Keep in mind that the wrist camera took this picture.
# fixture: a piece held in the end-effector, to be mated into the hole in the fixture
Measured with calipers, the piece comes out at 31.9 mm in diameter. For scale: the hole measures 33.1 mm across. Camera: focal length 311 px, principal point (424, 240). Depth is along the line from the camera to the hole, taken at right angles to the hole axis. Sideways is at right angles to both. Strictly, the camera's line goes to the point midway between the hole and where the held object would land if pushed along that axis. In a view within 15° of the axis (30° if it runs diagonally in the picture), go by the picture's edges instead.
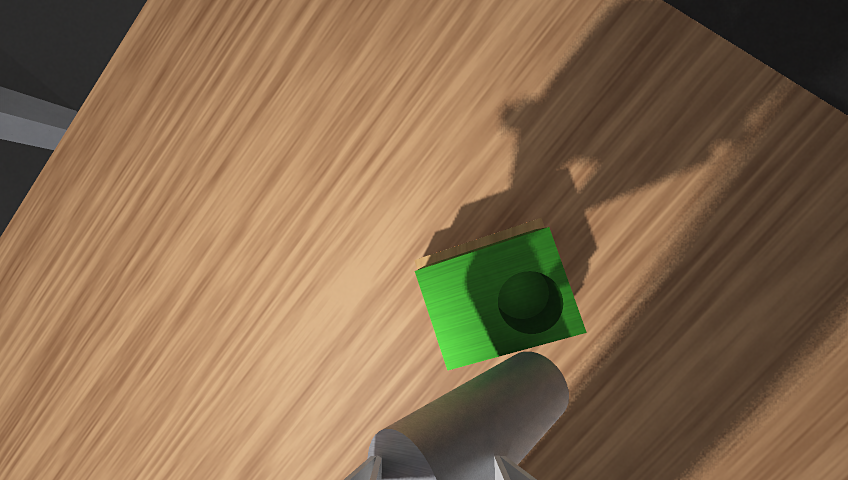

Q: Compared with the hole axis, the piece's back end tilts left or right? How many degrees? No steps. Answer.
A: Left, 29°

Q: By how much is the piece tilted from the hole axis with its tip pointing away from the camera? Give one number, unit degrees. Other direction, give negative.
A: 19

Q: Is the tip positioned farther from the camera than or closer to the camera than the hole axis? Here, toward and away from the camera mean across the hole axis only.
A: Farther

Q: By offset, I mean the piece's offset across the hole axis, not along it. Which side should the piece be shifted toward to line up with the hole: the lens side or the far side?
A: the lens side
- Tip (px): (534, 385)
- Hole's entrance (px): (530, 302)
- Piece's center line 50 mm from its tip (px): (477, 430)
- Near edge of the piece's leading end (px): (521, 351)
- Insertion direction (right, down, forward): [0.16, 0.00, 0.99]
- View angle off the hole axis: 15°

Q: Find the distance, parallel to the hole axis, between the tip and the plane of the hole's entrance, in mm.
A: Hard to tell from nearly end-on: probably 10 to 28 mm. A look from the side would help.
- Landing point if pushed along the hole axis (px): (530, 373)
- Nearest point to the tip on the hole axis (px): (534, 307)
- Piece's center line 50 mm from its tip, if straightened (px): (563, 455)
